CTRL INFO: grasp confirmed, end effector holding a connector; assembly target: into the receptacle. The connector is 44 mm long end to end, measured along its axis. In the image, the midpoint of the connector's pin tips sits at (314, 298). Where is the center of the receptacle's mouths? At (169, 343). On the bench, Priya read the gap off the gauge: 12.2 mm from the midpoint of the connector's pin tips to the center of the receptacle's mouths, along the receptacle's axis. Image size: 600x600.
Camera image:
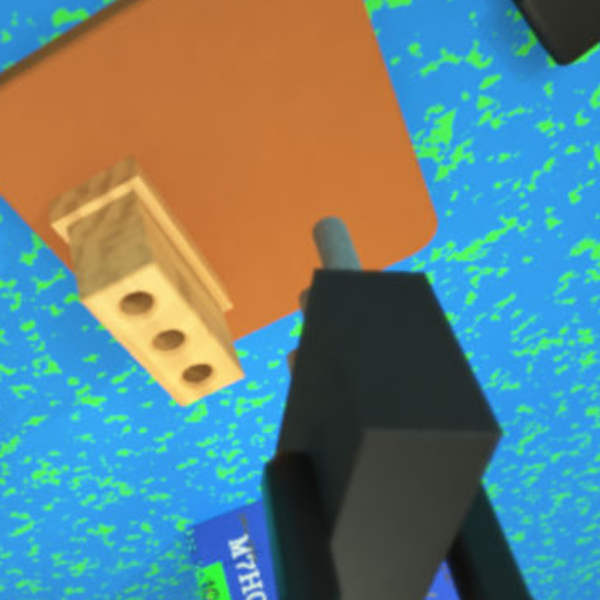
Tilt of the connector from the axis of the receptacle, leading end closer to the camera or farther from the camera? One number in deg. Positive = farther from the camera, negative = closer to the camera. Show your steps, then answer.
If it were straight, the connector would be seen about 51° from end-on
It's seen about 40° from end-on
Its back end leans 51 - 40 = 11° closer to the camera, so its leading end points farther from the camera
So: +11
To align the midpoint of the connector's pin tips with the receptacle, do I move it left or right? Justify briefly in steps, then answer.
Leading end at (314, 298), receptacle at (169, 343)
Gap along the axis ≈ 12.2 mm
Pushed straight in, it lands at (288, 244)
Its miss has a component of 145.3 px right
Scale that way ≈ 5.98 px/mm
Offset = 145.3 / 5.98 = 24.3 mm
So: Left
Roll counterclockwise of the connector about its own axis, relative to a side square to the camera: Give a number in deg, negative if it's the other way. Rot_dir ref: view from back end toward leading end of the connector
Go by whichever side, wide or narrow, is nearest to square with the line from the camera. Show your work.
Across its leading end, its midline runs from (299, 297) to (328, 298)
Square to the camera, that would run from (299, 302) to (328, 294)
So it's rolled about 22° clockwise
So: -22
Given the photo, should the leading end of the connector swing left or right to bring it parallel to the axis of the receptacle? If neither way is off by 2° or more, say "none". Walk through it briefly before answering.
Leading end at (314, 298)
30 mm back along its center line: (358, 452)
If it were straight, that would be at (395, 470)
The difference has a component of 32.0 px left
At about 8.4 px/mm, that's 32.0 / 8.4 = 3.8 mm
Its back end leans asin(3.8 / 30) = 7° that way, so its leading end points right
So: Left
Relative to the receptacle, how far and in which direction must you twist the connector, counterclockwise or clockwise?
Twist it 31° counterclockwise.
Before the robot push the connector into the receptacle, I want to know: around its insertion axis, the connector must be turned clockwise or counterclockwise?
Counterclockwise
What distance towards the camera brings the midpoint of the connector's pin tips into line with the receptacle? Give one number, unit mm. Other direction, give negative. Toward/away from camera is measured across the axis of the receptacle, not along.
-13.5
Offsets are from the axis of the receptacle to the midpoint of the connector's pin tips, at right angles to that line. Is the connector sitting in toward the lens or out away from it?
in
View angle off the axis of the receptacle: 51°
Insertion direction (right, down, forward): [-0.18, -0.71, 0.69]
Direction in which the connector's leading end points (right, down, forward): [0.01, -0.61, 0.79]
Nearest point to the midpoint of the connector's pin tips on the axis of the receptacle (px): (185, 398)
